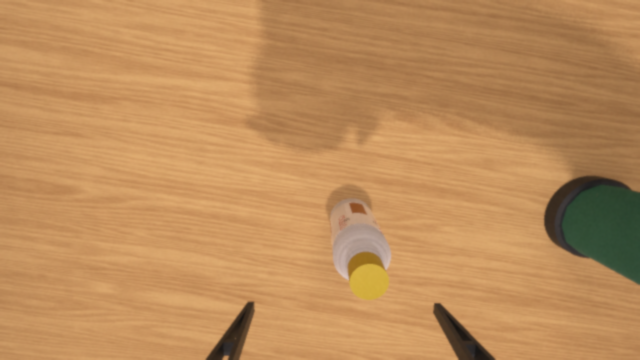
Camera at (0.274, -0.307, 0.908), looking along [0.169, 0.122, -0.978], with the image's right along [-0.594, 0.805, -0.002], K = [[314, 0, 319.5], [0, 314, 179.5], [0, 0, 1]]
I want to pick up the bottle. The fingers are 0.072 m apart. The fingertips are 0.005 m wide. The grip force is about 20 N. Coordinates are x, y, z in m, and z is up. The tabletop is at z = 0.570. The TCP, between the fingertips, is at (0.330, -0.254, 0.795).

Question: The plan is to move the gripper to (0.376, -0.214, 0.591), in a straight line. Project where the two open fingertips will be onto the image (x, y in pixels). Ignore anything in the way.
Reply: (300, 242) and (367, 243)

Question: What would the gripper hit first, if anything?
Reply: The bottle

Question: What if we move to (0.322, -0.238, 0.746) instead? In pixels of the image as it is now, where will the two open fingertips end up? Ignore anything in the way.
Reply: (303, 258) and (433, 259)

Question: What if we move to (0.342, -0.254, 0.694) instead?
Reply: (273, 234) and (373, 235)
